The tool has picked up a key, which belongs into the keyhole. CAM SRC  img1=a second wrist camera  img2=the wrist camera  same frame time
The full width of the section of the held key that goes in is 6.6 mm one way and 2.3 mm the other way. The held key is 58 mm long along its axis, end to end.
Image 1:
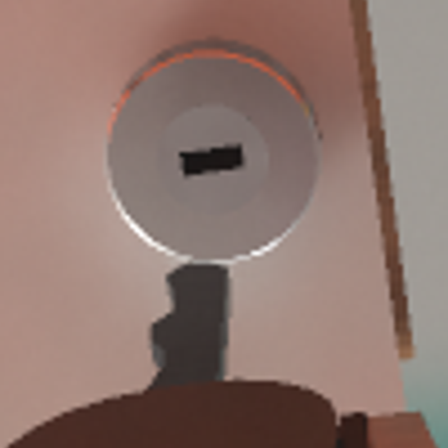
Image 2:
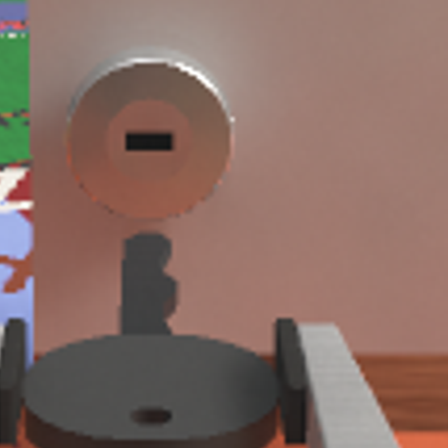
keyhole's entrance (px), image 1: x=212, y=160
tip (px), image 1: x=195, y=274
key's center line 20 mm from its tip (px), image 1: x=185, y=347
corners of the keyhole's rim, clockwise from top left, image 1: x=179, y=153, x=241, y=144, x=245, y=167, x=183, y=176
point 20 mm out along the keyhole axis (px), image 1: x=205, y=208
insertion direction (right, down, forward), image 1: [-0.01, -0.39, 0.92]
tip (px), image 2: x=150, y=240
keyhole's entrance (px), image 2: x=149, y=141
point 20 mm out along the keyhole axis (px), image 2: x=149, y=183
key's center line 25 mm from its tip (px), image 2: x=150, y=318
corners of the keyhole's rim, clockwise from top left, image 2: x=125, y=132, x=173, y=132, x=173, y=150, x=125, y=150
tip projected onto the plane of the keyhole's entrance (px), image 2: x=150, y=141
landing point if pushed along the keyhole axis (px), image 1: x=211, y=159
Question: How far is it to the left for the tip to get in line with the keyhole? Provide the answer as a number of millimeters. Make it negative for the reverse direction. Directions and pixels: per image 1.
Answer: 0
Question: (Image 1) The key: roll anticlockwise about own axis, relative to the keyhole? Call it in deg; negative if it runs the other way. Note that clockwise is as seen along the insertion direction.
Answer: 0
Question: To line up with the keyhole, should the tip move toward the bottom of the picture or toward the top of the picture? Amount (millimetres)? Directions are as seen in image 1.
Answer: 0 mm
